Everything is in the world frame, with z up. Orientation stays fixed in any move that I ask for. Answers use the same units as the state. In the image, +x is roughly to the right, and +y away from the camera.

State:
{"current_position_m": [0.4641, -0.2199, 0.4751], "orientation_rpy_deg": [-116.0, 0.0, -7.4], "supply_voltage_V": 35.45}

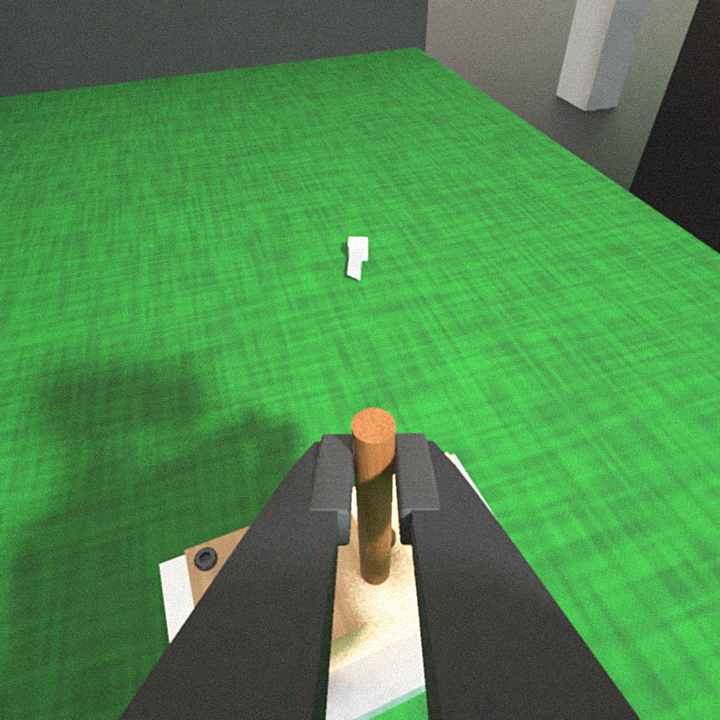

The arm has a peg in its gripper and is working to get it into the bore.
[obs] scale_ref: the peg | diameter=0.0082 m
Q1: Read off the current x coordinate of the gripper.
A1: 0.4641 m
